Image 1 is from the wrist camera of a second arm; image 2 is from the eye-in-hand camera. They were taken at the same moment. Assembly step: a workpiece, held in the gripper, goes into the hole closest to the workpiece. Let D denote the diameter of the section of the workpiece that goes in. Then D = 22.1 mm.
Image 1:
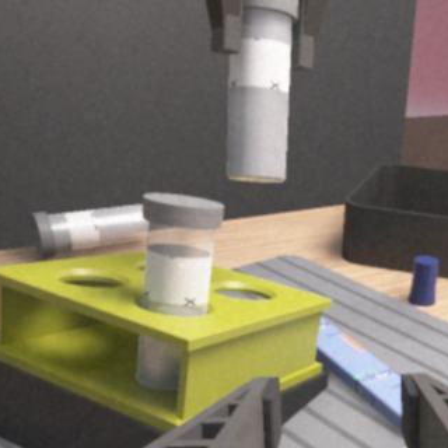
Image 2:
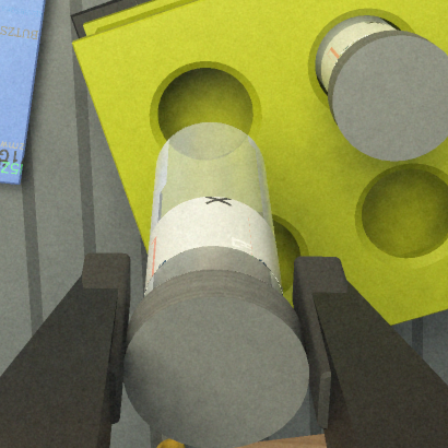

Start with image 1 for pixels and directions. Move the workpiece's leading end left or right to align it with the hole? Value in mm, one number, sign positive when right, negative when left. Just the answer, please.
0.1

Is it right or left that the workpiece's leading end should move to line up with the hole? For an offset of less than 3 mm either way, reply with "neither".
neither

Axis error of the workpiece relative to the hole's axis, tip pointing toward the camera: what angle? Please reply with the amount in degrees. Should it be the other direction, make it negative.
8.1

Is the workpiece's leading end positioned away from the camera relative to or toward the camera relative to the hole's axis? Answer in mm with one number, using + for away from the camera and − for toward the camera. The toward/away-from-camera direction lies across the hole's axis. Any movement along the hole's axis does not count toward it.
0.3

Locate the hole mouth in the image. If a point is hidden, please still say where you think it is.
[242, 290]

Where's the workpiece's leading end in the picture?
[255, 180]

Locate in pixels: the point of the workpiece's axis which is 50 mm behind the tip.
[260, 41]

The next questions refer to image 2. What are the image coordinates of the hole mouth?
[205, 116]

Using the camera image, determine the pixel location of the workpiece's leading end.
[210, 169]

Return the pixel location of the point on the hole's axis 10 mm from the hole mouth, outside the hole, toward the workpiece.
[206, 126]

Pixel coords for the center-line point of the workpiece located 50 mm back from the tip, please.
[213, 312]

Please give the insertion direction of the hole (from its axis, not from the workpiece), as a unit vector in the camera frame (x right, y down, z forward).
[0.05, -0.22, 0.97]

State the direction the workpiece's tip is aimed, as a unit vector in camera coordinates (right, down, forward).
[0.06, -0.38, 0.92]

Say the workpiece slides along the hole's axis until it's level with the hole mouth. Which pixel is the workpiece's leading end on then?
[205, 117]

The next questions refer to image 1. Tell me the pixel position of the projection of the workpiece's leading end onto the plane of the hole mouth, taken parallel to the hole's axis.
[242, 290]
